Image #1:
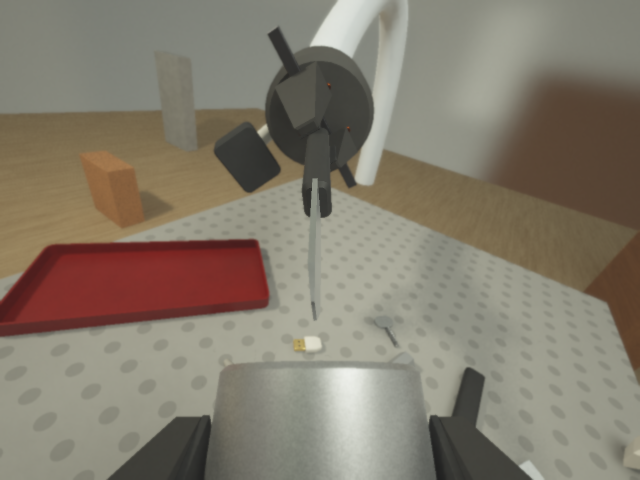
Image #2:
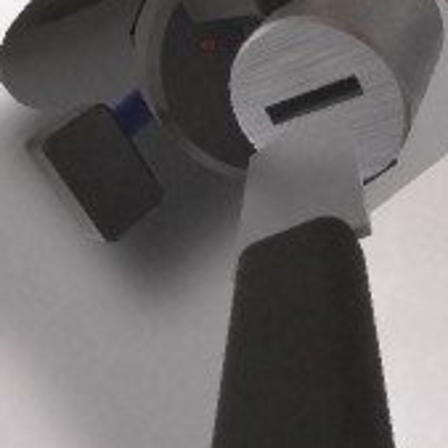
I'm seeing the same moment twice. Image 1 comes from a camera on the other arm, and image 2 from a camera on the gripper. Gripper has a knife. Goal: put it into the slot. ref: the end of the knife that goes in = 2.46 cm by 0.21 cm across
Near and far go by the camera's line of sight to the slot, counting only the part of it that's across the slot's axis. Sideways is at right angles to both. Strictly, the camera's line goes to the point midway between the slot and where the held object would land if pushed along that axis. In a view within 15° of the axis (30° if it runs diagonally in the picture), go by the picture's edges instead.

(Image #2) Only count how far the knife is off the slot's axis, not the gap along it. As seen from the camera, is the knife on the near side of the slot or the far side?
near
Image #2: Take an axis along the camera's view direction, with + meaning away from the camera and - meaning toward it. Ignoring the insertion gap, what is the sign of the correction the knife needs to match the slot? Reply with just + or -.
+
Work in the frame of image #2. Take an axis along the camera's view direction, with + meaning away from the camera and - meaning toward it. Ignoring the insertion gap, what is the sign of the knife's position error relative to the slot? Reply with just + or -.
-
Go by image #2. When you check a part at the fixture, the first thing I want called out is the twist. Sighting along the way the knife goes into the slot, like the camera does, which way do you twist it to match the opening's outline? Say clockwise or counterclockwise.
counterclockwise
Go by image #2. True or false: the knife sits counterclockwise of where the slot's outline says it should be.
False.
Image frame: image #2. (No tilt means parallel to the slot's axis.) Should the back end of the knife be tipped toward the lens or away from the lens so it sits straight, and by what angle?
Away from the lens, 18°
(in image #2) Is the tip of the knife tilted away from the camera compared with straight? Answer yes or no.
yes
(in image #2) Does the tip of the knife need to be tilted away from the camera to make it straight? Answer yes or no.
no
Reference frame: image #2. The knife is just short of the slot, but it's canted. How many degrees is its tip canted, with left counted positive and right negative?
+12°
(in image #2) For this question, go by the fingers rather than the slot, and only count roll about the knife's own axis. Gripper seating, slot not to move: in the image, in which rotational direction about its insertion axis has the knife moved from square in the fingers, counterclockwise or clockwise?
Counterclockwise
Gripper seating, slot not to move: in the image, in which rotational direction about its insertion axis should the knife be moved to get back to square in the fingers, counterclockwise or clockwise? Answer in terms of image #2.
Clockwise
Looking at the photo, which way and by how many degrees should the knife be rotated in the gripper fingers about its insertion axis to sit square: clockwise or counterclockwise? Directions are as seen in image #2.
clockwise, 24°
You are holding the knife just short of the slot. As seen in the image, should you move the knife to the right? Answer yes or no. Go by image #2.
No
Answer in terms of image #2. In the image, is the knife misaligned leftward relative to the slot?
No
